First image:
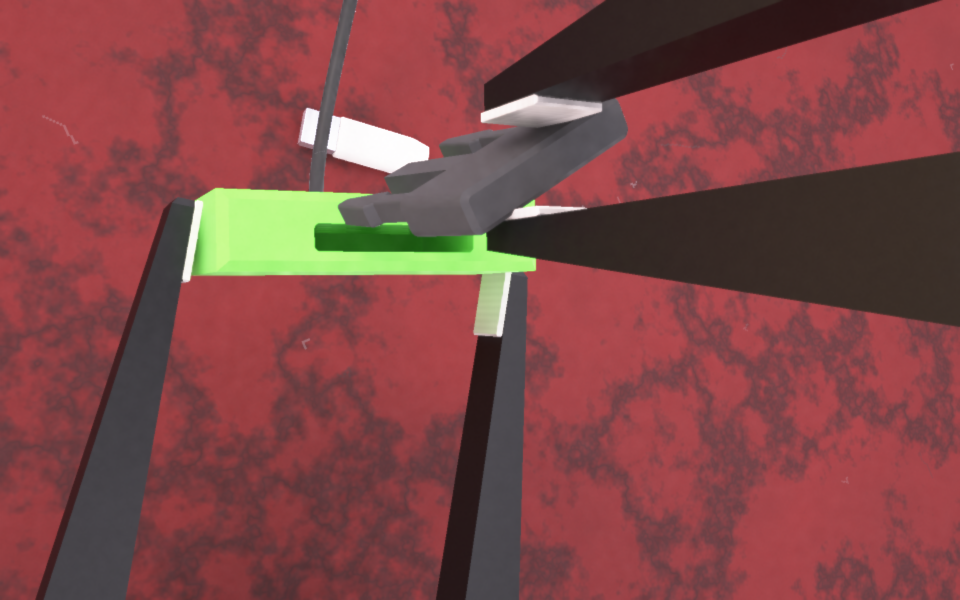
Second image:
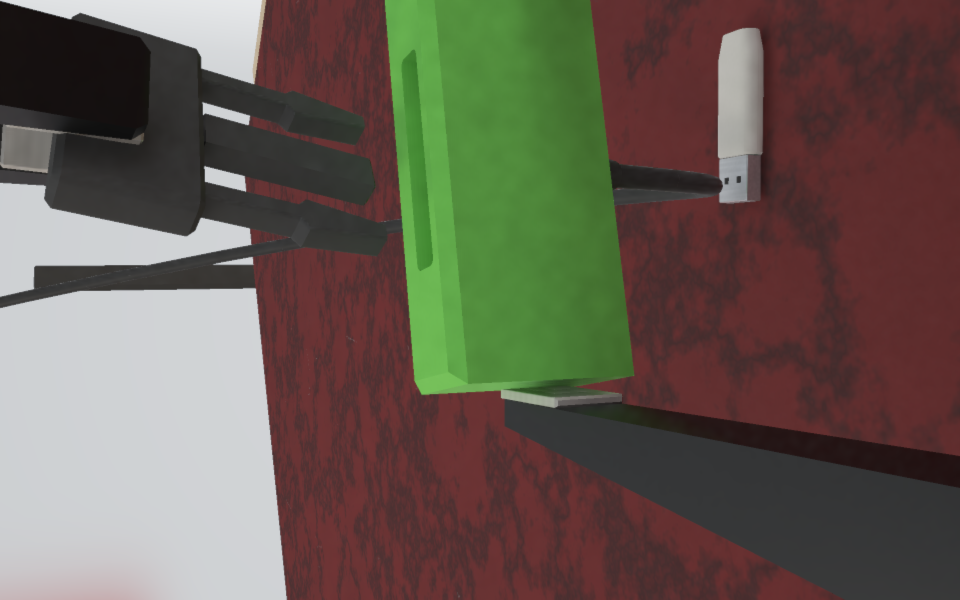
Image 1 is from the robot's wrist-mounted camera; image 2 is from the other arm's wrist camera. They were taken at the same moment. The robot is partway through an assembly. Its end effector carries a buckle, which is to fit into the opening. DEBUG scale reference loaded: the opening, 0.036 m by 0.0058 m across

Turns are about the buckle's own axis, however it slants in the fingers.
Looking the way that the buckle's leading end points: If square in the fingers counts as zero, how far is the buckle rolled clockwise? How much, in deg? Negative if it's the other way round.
-30
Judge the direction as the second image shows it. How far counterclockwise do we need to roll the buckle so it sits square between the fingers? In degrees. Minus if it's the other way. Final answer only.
-30
